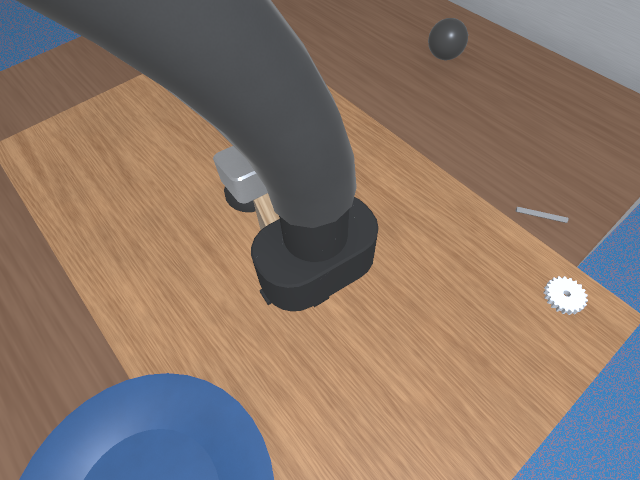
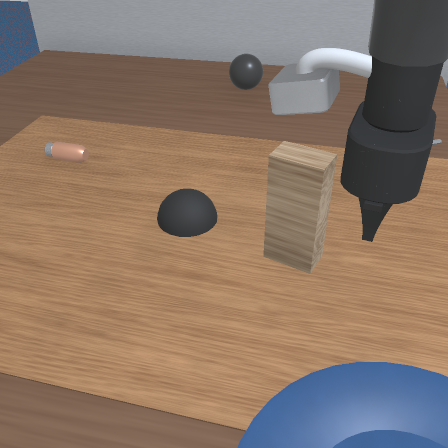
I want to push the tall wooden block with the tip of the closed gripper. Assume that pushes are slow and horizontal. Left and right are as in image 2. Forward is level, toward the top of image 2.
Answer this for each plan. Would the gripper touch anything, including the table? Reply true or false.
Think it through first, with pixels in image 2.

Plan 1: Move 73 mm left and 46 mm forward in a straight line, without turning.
Path of the gripper's tip: [368, 236] to [278, 206]
Height above the table: 43 mm to 43 mm
After 10 mm, the body of the gripper hits the tall wooden block at [336, 154].
Answer: true
